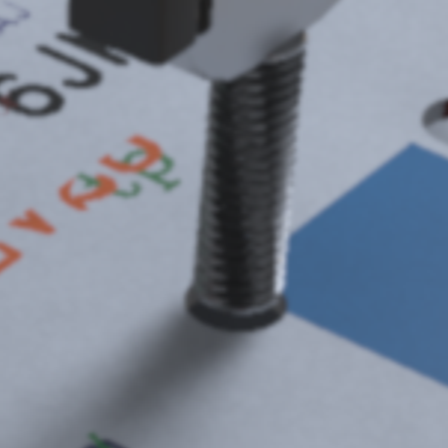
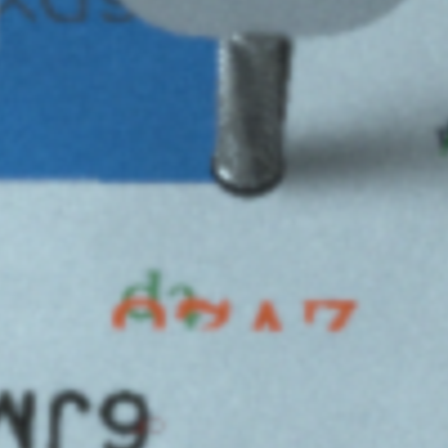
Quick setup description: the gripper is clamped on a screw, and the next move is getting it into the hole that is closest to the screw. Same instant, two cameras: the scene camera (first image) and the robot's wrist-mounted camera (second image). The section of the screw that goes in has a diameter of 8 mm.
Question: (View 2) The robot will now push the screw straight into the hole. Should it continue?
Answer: Yes. It's lined up and straight, so slide it straight in.
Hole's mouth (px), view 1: (235,302)
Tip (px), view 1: (236,289)
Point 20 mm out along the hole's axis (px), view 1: (253,106)
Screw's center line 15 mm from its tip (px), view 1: (250,143)
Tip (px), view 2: (248,160)
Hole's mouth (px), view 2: (247,166)
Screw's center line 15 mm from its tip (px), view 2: (254,81)
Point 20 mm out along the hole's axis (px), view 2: (255,60)
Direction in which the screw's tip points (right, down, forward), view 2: [0.00, 0.40, 0.91]
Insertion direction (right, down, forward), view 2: [0.00, 0.40, 0.91]
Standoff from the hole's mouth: 1.4 mm
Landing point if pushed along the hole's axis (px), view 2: (247,166)
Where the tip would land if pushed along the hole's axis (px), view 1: (235,302)
